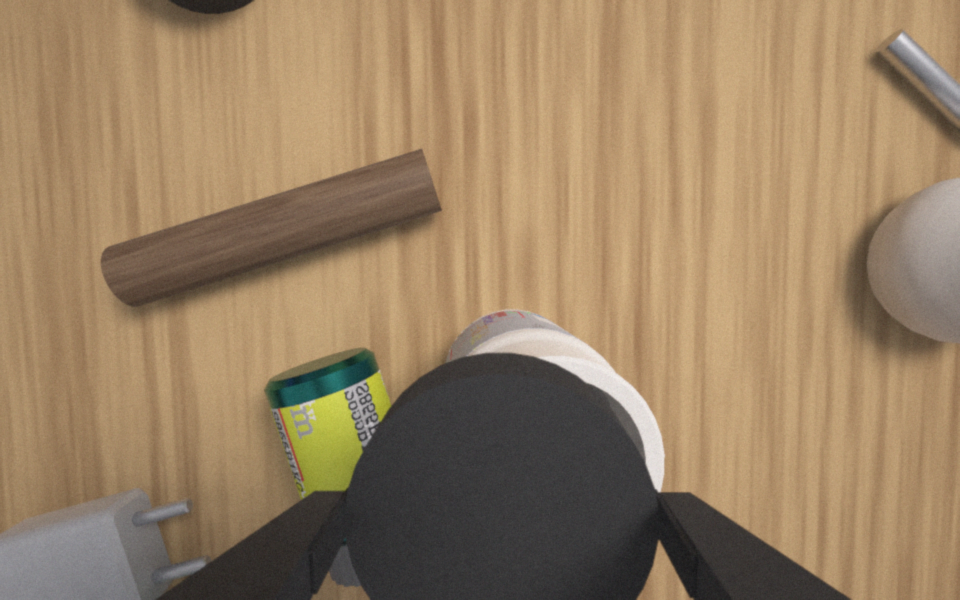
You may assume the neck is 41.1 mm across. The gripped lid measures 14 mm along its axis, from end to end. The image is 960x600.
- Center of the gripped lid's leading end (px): [499, 481]
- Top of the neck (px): [554, 469]
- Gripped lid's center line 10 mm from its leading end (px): [500, 513]
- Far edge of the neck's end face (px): [586, 567]
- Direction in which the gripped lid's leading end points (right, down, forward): [0.03, -0.13, 0.99]
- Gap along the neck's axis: 5.1 mm
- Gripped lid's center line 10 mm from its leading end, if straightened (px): [505, 510]
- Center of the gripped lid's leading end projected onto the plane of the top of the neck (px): [497, 469]
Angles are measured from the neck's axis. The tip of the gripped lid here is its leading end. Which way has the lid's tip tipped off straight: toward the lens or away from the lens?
Toward the lens, by 2°.
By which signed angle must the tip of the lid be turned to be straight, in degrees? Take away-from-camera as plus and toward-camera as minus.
+2°
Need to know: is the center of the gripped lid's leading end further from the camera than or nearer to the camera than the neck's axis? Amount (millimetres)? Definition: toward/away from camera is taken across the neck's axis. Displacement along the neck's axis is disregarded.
3.3 mm nearer
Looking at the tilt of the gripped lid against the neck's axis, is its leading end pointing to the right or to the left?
Right
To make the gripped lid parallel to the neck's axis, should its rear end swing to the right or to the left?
Right
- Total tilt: 5 degrees
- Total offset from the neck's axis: 10.3 mm
